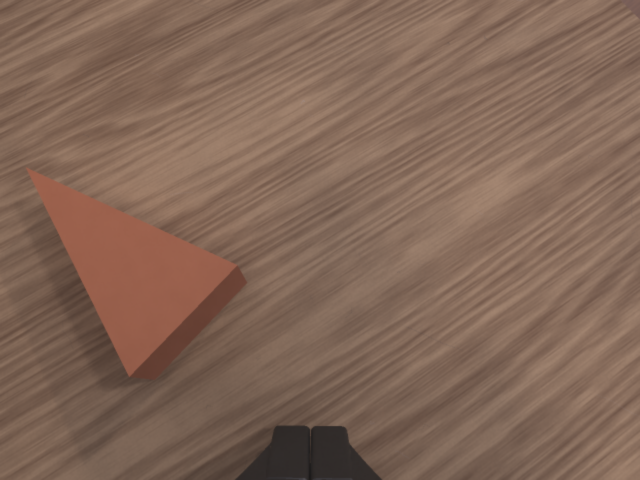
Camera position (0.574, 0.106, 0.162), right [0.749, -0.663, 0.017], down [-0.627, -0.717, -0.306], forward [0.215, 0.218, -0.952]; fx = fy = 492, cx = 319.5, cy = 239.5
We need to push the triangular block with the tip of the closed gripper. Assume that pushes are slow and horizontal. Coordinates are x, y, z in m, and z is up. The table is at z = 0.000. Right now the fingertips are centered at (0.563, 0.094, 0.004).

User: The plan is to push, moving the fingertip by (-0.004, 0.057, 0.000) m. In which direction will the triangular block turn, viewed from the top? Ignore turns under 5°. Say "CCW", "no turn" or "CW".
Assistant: no turn
